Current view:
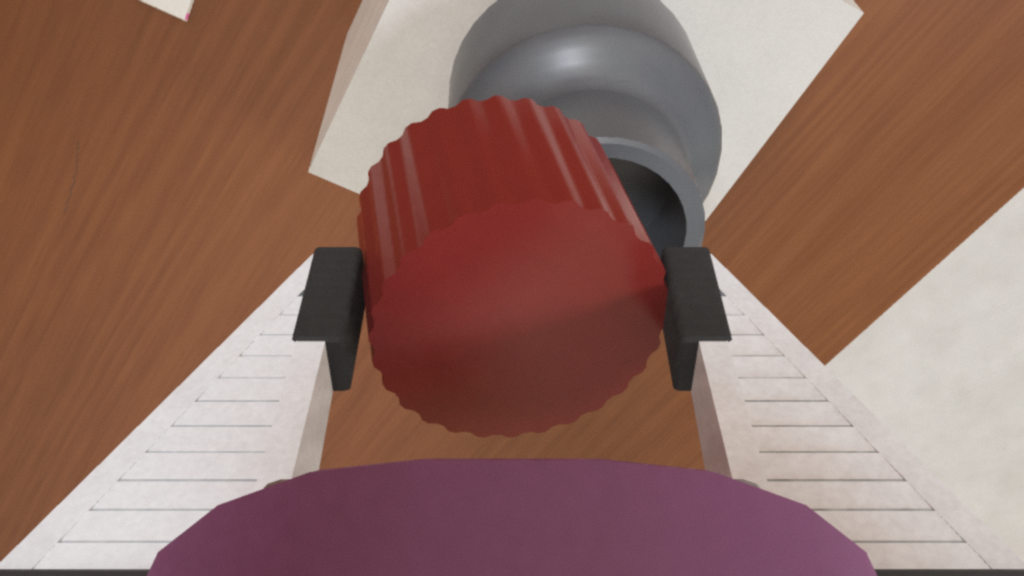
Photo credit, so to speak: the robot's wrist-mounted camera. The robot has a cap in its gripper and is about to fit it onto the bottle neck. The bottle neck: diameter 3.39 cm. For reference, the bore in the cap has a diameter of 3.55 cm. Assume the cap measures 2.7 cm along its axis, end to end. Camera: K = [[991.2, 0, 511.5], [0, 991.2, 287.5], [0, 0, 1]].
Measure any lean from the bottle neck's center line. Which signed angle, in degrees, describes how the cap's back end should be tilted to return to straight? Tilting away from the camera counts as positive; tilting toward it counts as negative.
-2°

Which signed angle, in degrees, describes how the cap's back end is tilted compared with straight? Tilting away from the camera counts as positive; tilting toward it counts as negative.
+2°

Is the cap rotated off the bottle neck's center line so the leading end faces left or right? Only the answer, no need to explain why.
left

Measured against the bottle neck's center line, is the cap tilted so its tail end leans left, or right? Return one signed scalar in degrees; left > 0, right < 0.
-9

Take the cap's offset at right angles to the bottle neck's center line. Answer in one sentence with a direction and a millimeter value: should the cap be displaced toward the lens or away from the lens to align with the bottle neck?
It should be displaced 8.3 mm away from the lens.

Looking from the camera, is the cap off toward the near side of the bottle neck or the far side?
Near side
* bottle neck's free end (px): [597, 235]
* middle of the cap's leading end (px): [489, 215]
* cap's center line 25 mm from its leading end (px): [520, 320]
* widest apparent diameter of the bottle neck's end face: 208 px
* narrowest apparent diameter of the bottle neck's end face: 172 px
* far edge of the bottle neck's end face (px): [602, 316]
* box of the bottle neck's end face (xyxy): [494, 143, 701, 317]
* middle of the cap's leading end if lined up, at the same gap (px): [600, 251]
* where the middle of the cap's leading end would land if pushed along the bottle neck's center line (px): [489, 200]
